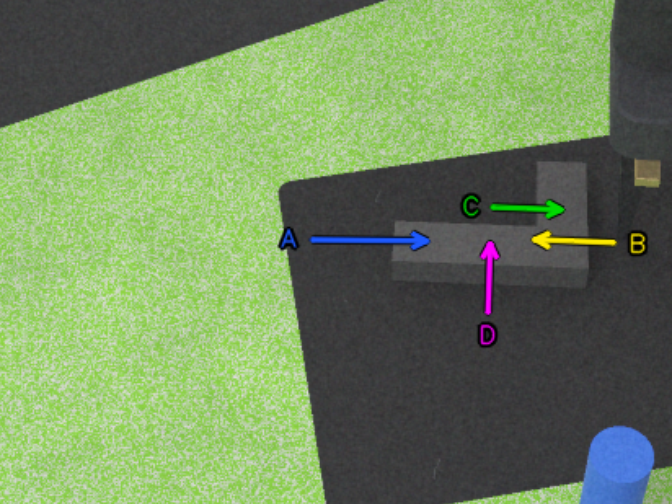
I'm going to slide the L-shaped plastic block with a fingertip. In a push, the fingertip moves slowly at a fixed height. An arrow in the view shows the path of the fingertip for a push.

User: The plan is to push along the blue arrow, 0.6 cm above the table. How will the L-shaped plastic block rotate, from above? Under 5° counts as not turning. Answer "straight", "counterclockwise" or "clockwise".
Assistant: straight
